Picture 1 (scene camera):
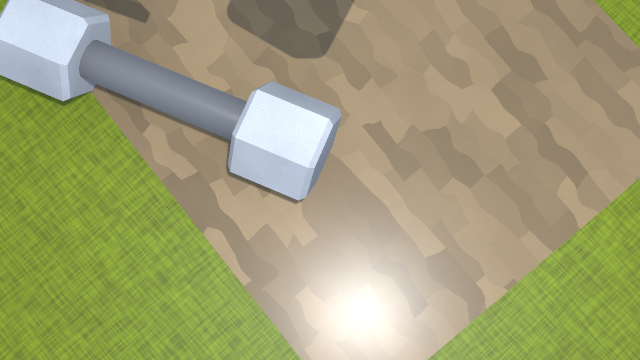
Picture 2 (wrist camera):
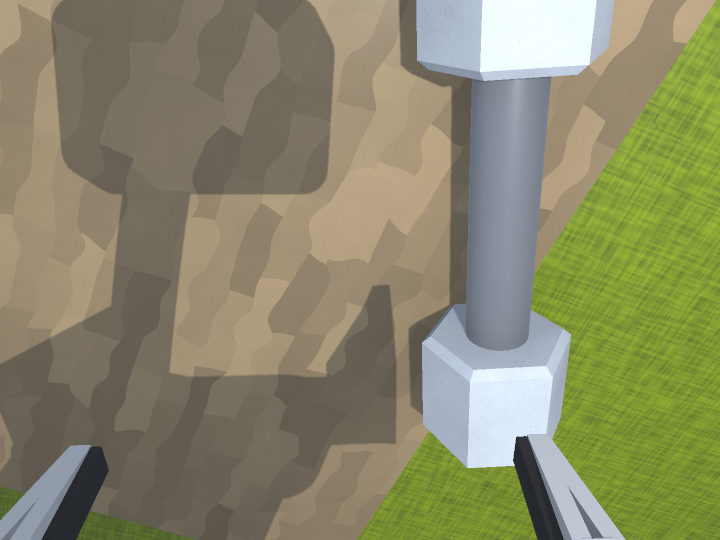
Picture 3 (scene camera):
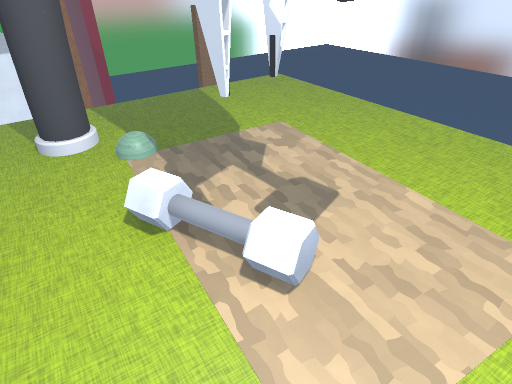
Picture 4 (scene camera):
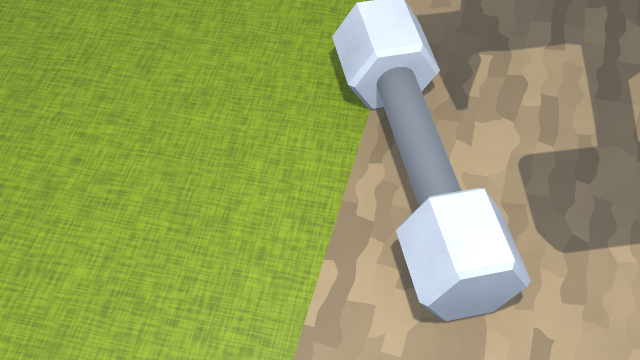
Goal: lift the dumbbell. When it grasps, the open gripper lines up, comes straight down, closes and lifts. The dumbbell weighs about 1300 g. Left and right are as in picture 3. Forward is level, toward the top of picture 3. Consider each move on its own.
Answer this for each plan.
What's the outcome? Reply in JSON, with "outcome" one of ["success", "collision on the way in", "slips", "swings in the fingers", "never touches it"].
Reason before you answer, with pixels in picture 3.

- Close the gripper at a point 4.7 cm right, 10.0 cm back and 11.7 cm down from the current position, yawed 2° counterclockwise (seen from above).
Open fingertips: (290, 284) and (326, 234)
Their height above the table: 2.4 cm
Way in: clear.
The fingers overlap it by 2.4 cm from their tips.
They meet a corner or a slope.
That's too steep for friction to hold.
Answer: {"outcome": "slips"}

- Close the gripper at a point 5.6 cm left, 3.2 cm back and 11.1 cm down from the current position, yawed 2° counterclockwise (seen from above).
Open fingertips: (172, 226) and (218, 191)
Their height above the table: 3.0 cm
Way in: clear.
The fingers overlap it by 0.7 cm from their tips.
They meet a corner or a slope.
That's too steep for friction to hold.
Answer: {"outcome": "slips"}
